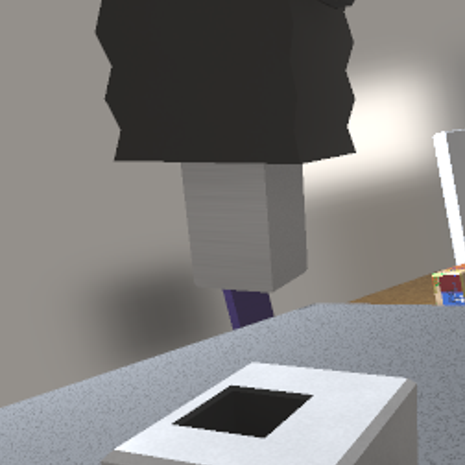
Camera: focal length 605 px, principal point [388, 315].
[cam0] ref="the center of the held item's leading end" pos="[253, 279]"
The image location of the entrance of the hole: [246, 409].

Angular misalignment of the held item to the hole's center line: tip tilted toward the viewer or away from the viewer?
Away
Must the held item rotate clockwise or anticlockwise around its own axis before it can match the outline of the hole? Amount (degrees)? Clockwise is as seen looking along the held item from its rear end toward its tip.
3.4° clockwise
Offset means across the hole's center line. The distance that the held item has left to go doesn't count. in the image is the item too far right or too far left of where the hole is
too far right
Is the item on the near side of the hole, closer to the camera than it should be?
No
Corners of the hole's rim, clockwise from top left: [177, 423], [232, 386], [308, 396], [262, 435]
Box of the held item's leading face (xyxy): [197, 267, 305, 292]
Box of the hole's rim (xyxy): [177, 386, 308, 435]
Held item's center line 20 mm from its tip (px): [245, 176]
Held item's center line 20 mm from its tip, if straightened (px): [244, 176]
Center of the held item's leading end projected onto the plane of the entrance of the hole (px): [264, 396]
